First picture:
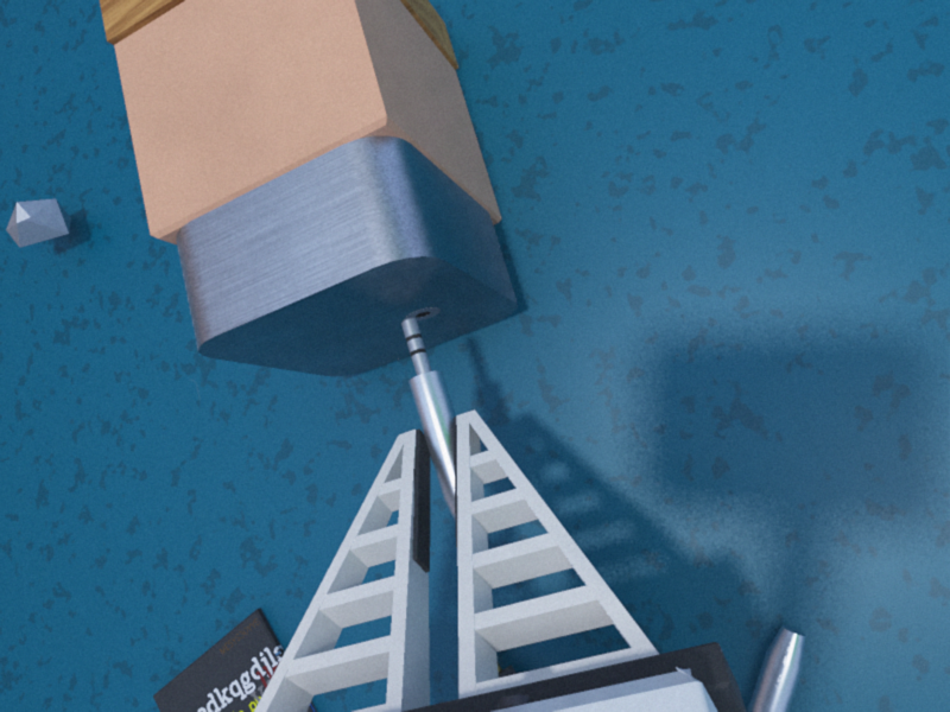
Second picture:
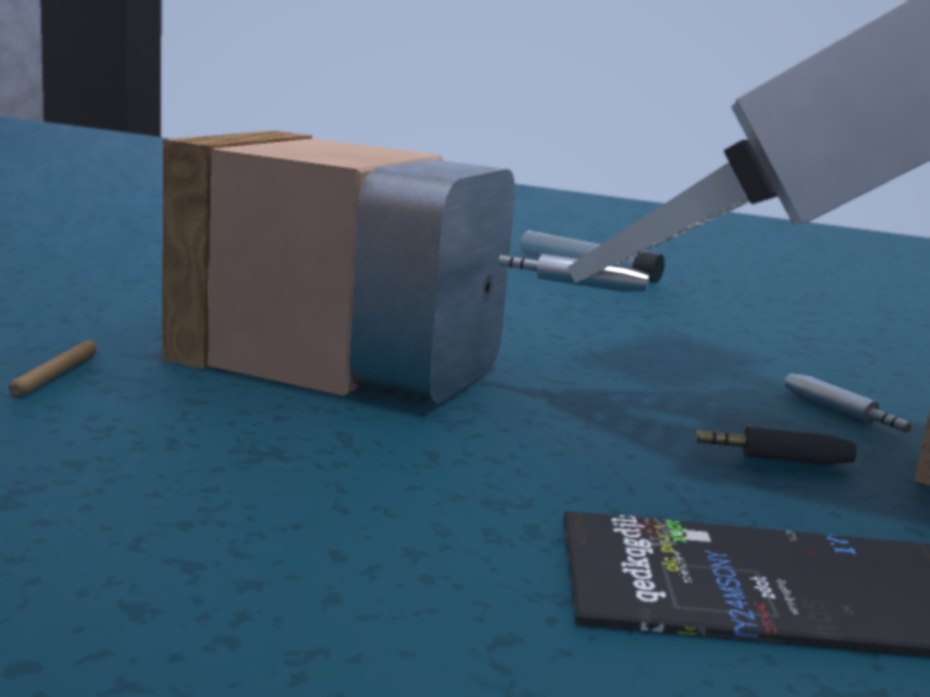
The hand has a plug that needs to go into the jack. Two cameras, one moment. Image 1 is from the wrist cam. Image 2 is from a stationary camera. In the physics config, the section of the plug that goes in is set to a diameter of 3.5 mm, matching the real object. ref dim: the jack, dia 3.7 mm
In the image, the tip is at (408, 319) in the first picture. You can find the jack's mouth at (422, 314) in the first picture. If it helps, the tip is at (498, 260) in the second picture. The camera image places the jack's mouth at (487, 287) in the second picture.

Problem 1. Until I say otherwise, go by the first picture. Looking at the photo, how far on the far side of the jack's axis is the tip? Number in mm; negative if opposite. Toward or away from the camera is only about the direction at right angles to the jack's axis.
-8.7
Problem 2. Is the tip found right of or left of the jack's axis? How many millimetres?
left, 3.6 mm
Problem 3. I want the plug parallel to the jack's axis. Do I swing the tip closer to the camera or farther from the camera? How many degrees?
closer, 0.7°
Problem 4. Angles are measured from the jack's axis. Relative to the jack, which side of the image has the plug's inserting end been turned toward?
Left
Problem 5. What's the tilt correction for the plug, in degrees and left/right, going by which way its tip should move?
1.7° right
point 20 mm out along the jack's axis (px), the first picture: (444, 393)
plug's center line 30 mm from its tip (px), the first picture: (446, 445)
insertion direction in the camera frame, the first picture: [-0.27, -0.94, 0.22]
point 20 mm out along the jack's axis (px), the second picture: (546, 297)
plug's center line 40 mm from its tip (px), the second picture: (622, 279)
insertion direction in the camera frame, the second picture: [-0.92, -0.18, 0.35]
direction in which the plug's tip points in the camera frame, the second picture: [-0.93, -0.17, 0.32]
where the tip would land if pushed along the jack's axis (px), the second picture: (490, 258)
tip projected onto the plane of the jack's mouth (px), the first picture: (405, 307)
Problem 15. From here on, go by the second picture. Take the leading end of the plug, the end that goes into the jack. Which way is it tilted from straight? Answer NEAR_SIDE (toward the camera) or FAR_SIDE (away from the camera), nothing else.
NEAR_SIDE
